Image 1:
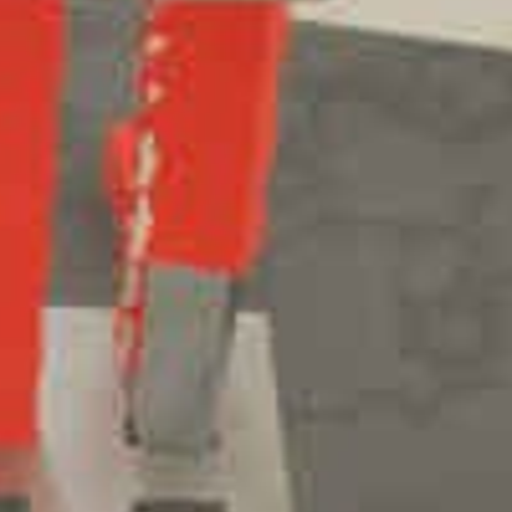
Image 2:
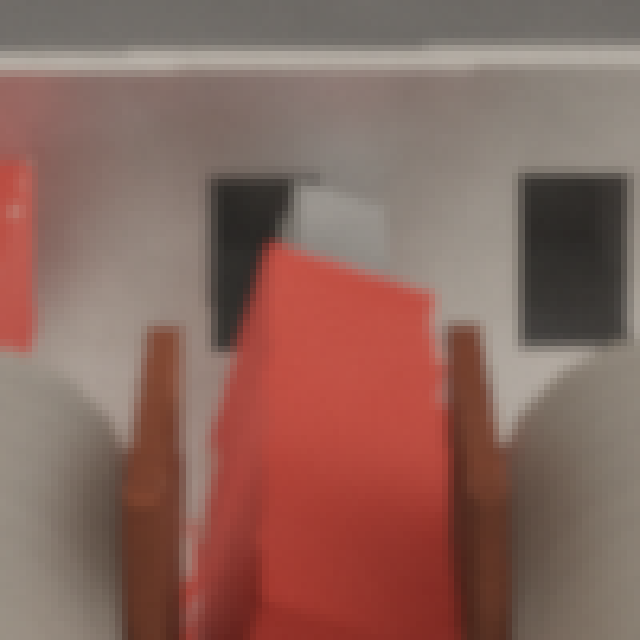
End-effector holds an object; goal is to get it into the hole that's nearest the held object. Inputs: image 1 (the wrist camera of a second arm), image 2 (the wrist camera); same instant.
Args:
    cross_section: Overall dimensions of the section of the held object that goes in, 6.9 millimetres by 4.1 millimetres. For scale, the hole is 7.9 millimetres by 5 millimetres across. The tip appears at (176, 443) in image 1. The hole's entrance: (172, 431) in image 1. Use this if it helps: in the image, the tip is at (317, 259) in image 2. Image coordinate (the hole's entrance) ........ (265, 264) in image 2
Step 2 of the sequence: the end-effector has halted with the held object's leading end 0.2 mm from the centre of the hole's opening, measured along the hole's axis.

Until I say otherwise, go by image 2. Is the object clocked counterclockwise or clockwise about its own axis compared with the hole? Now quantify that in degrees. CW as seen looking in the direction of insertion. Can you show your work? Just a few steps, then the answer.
Across its tip, its midline runs from (282, 248) to (351, 269)
Matched to the hole, that would run from (281, 259) to (353, 258)
So it's rolled about 18° clockwise
Answer: clockwise, 18°

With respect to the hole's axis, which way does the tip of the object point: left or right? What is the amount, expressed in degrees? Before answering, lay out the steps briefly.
Tip at (317, 259)
30 mm back along its center line: (320, 483)
If it were straight, that would be at (320, 483)
The difference has a component of 0.0 px right
At about 27.48 px/mm, that's 0.0 / 27.48 = 0.0 mm
Its rear end leans asin(0.0 / 30) = 0° that way
Answer: 0°

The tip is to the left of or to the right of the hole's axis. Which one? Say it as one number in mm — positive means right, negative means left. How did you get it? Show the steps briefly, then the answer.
Tip at (317, 259), hole at (265, 264)
Gap along the axis ≈ 0.2 mm
Pushed straight in, it lands at (317, 258)
Its miss has a component of 51.8 px right
Scale that way ≈ 22.37 px/mm
Offset = 51.8 / 22.37 = 2.3 mm
Answer: +2.3

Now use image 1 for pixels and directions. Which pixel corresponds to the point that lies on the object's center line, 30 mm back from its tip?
(212, 96)

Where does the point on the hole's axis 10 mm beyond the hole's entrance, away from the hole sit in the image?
(183, 322)

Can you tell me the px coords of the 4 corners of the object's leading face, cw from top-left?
(150, 428), (212, 440), (202, 458), (140, 446)

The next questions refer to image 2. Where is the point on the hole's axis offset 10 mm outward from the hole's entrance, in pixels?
(262, 329)

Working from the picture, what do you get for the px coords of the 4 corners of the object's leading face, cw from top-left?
(301, 190), (369, 211), (333, 327), (264, 306)

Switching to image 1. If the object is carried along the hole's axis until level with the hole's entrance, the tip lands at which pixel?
(176, 444)

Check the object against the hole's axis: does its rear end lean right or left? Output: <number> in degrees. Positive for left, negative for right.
0
